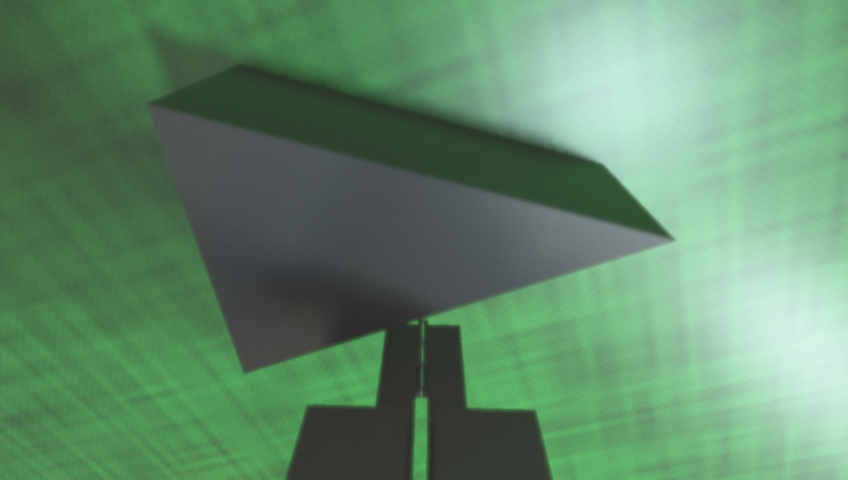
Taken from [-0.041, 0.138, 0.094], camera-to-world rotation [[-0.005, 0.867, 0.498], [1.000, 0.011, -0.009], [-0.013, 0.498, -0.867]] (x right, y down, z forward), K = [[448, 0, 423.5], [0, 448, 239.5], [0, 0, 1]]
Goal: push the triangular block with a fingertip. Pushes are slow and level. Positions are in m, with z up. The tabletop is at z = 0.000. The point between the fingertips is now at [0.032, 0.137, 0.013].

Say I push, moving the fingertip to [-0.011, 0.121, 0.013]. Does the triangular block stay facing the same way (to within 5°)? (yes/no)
no
